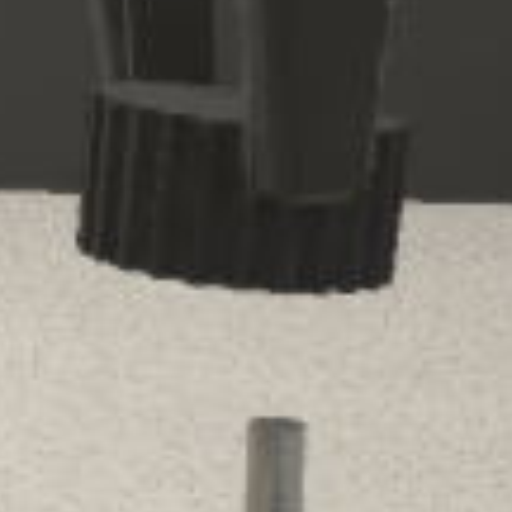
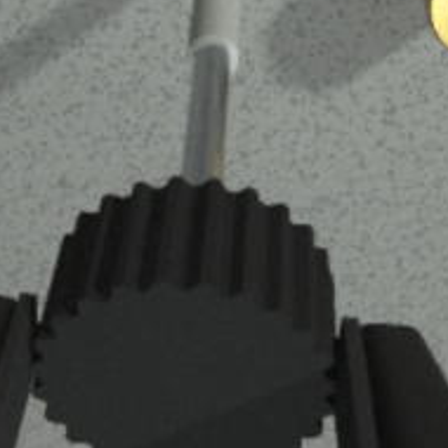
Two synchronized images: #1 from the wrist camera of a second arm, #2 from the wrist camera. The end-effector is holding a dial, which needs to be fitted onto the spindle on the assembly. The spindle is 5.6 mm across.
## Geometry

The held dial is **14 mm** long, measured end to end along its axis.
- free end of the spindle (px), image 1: (277, 423)
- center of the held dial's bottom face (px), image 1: (235, 262)
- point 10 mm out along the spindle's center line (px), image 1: (281, 320)
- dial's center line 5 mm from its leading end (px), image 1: (240, 208)
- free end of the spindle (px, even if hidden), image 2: (197, 225)
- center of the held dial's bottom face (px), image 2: (194, 282)
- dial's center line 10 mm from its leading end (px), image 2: (186, 355)
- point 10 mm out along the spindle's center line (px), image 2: (192, 280)
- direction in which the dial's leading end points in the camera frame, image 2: [0.05, -0.63, 0.78]
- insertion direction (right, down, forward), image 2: [0.02, -0.57, 0.82]
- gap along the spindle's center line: 16 mm
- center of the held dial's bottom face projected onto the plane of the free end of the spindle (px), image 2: (202, 195)
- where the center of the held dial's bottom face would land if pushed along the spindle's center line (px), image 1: (229, 425)
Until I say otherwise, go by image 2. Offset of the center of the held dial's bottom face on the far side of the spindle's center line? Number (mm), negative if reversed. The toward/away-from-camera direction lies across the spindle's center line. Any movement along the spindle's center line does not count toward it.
-5
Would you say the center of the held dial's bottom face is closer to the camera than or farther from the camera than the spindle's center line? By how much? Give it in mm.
5 mm closer
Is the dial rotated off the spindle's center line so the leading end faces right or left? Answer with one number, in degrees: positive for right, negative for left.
1
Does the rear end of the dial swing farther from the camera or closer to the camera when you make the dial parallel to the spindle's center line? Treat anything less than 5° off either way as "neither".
neither
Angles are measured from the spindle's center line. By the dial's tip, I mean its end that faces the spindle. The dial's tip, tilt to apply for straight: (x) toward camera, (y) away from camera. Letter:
y
